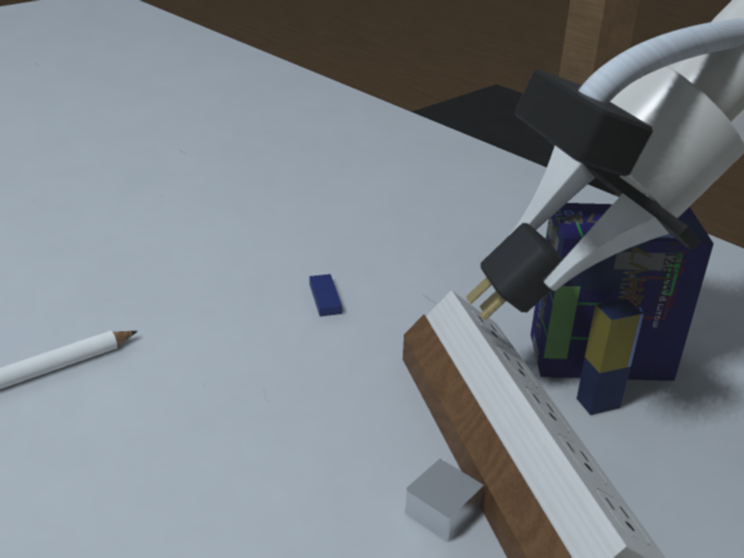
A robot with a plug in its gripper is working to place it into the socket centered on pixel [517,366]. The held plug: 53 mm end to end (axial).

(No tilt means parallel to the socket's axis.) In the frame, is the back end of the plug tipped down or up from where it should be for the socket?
down

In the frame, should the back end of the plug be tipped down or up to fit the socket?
up

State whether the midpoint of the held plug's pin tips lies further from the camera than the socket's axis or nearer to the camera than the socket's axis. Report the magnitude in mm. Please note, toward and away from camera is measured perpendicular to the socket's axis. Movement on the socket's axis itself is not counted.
Can't tell exactly from this view: somewhere between 16 mm nearer and 3 mm nearer. I'd look again from closer, or from another side.
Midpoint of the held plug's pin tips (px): (478, 311)
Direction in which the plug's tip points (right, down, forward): [-0.68, 0.68, 0.26]
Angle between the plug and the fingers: 6°
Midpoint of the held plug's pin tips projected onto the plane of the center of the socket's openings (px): (467, 321)
